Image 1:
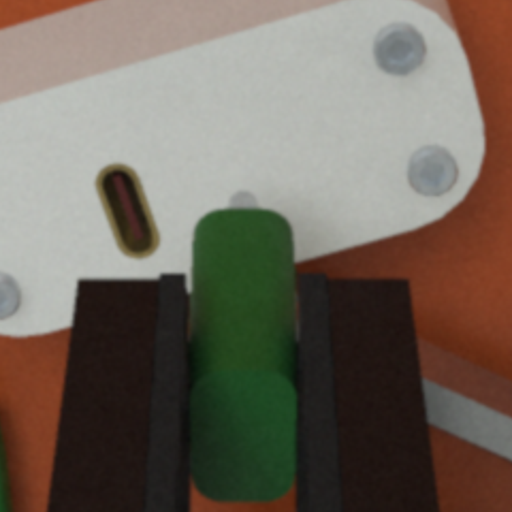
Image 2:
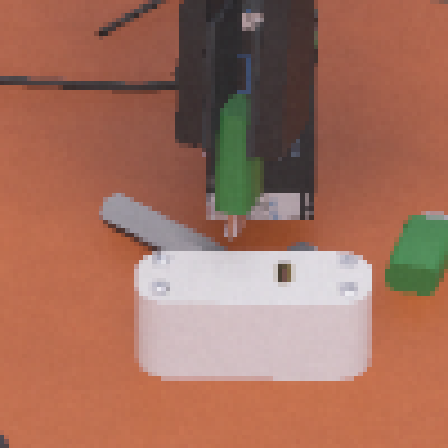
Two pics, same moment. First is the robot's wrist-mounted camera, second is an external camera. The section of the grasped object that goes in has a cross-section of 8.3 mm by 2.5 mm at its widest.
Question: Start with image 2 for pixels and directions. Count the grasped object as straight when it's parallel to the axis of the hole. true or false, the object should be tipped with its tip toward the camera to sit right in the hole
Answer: false
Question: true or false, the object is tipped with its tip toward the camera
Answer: true
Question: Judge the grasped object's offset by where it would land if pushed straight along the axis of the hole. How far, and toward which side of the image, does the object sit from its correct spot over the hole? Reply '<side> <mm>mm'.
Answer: left 10.8mm
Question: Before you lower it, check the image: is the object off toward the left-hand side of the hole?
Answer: Yes
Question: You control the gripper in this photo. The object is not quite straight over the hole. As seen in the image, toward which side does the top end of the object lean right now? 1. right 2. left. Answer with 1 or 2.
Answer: 1
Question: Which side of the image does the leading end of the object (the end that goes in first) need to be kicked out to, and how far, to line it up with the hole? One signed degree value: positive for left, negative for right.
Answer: -3°
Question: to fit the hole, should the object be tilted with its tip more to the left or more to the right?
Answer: right
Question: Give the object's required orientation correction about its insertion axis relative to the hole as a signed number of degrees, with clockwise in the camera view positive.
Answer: -17°
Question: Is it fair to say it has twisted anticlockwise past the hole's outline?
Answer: No
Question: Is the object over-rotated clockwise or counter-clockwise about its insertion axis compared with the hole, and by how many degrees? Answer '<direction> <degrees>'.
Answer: clockwise 17
